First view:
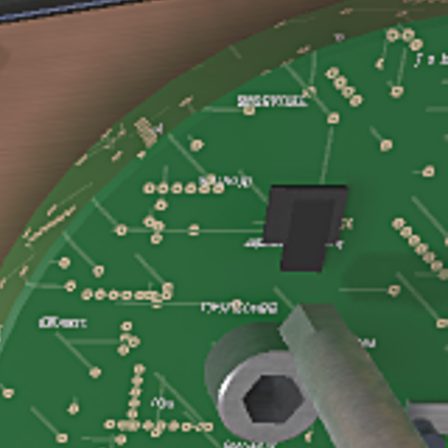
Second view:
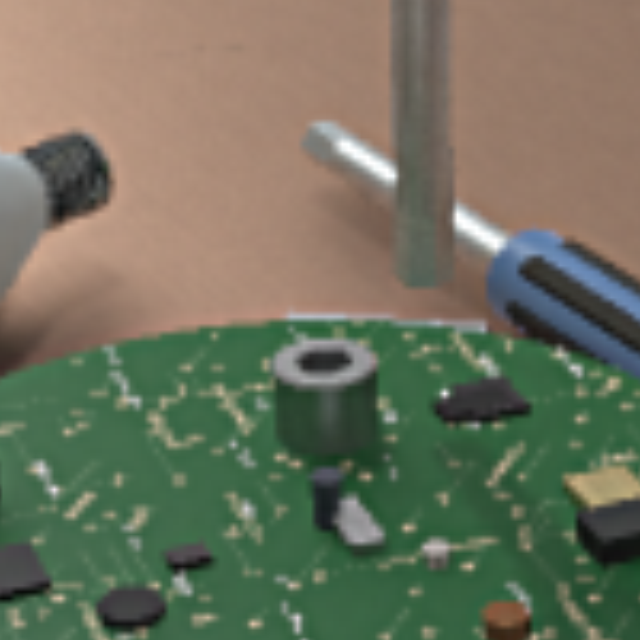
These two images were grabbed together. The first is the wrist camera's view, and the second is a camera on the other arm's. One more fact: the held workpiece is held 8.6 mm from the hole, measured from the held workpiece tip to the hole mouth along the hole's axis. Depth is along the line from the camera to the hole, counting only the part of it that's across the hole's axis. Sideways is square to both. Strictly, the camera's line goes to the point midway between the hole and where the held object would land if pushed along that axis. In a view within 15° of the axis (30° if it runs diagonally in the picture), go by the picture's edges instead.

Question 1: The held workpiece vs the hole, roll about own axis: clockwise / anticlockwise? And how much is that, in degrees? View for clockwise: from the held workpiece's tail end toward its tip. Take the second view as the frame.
1° anticlockwise
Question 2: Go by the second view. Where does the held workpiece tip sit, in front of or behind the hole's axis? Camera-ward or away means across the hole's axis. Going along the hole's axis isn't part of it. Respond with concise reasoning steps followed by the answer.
The second view: tip at (424, 280), hole at (324, 361)
The first view: tip at (310, 327), hole at (273, 399)
Let g be the gap along the axis, d the offset away from the second view's camera, and s the offset to the right in the second view
s ≈ 13.0 mm
In the second view it looks 9.6 mm out along the axis: 0.89 g + 0.46 d - 0.01 s = 9.6
In the first view it looks -5.9 mm out along the axis: 0.48 g - 0.69 d - 0.54 s = -5.9
Solving: g = 8.7 mm, d = 4.4 mm
Answer: Behind
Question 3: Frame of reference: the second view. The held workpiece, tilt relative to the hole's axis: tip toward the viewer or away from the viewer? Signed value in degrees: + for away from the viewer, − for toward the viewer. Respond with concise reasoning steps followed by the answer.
If it were straight, the held workpiece would be seen about 64° from end-on
It's seen about 67° from end-on
Its tail end leans 67 - 64 = 3° away from the viewer, so its tip points toward the viewer
Answer: -3
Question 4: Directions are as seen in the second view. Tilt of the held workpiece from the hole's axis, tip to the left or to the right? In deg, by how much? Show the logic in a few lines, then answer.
Tip at (424, 280)
30 mm back along its center line: (421, 53)
If it were straight, that would be at (417, 57)
The difference has a component of 4.2 px to the right
At about 8.24 px/mm, that's 4.2 / 8.24 = 0.5 mm
Its tail end leans asin(0.5 / 30) = 1° that way, so its tip points to the left
Answer: 1° left
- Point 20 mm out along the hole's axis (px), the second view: (316, 216)
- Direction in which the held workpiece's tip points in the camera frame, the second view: [0.02, 0.89, 0.46]
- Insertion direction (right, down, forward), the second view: [0.03, 0.86, 0.51]
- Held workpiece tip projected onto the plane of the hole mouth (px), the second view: (425, 340)
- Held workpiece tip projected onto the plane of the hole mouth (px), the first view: (293, 300)
